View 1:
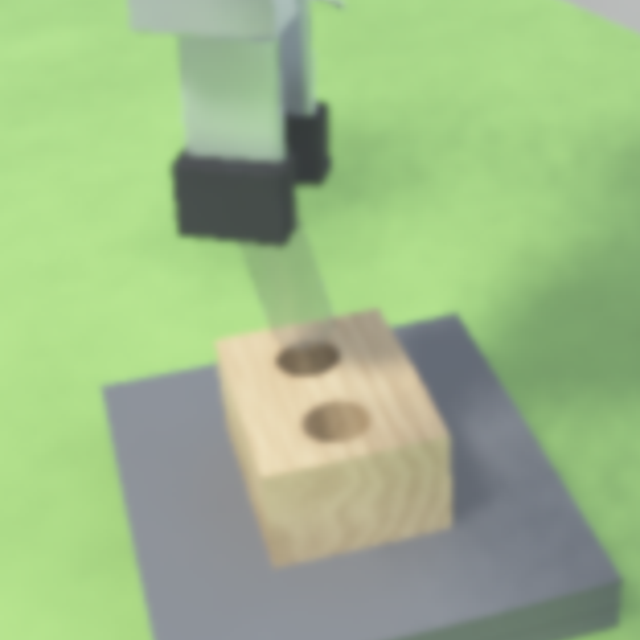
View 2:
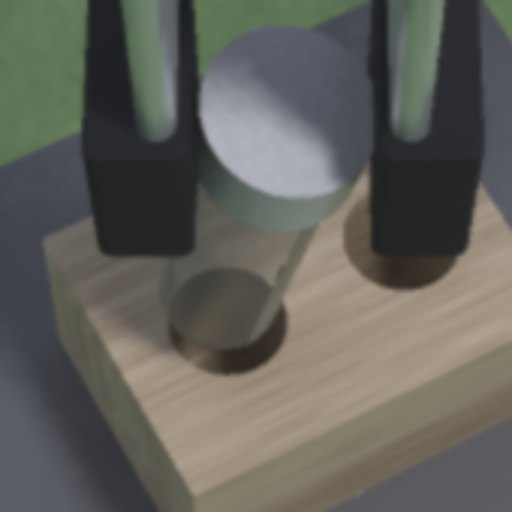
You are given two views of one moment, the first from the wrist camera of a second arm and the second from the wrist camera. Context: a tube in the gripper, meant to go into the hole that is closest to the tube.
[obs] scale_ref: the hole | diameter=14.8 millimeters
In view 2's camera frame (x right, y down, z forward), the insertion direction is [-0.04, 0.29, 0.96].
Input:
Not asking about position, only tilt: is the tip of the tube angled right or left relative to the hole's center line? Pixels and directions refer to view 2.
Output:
Left

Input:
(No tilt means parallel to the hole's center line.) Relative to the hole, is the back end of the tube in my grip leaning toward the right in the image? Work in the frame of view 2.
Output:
Yes

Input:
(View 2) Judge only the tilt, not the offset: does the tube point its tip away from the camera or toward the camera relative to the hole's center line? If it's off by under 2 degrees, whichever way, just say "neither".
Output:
Away
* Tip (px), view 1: [305, 329]
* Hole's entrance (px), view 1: [308, 358]
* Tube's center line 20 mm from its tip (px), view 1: [280, 259]
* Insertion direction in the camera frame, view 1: [0.11, 0.88, 0.47]
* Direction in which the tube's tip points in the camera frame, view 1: [0.30, 0.80, 0.53]
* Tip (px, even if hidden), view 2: [217, 294]
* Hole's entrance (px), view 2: [227, 321]
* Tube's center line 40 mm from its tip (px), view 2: [278, 141]
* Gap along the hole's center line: 6.8 mm
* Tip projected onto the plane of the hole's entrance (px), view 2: [217, 323]
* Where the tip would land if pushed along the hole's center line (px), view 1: [307, 355]

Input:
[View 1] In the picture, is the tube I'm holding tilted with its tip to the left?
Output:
No

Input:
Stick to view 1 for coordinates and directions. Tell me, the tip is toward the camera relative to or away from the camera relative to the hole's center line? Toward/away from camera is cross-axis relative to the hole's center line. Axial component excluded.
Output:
Away

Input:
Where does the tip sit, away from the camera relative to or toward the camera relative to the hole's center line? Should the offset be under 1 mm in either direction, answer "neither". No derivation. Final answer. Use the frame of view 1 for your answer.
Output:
Away
